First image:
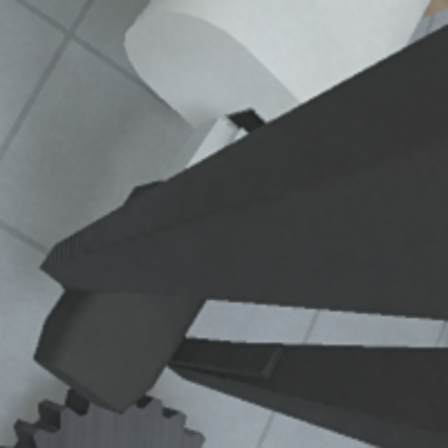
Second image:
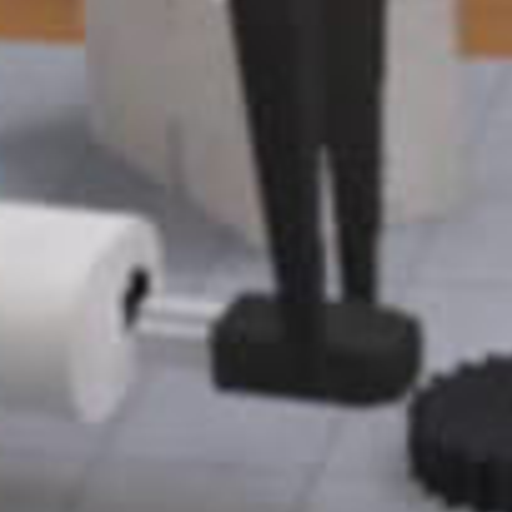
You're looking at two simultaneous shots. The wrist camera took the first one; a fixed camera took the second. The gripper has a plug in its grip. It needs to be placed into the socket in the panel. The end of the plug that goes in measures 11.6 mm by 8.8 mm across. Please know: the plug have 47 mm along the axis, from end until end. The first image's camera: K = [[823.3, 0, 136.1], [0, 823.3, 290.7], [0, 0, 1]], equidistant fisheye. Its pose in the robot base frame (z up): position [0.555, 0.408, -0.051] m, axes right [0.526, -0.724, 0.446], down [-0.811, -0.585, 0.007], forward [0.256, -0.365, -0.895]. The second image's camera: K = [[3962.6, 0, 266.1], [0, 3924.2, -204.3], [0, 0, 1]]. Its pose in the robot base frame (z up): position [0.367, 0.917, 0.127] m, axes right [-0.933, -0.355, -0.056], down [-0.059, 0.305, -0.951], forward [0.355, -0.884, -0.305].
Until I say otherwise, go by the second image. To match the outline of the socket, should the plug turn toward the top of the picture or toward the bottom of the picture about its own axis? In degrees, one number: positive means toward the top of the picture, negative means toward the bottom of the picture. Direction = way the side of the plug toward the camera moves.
+1
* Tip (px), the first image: [234, 143]
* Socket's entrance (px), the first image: [264, 137]
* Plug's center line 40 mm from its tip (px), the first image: [102, 346]
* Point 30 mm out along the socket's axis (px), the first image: [169, 289]
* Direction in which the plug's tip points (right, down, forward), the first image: [0.53, -0.81, 0.26]
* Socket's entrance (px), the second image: [136, 298]
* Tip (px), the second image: [144, 330]
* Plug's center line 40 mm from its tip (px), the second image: [368, 356]
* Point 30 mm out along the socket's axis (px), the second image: [303, 317]
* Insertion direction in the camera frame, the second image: [-0.93, -0.06, 0.35]
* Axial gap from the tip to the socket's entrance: 0.002 m
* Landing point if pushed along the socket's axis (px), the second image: [133, 329]
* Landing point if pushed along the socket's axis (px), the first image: [240, 134]
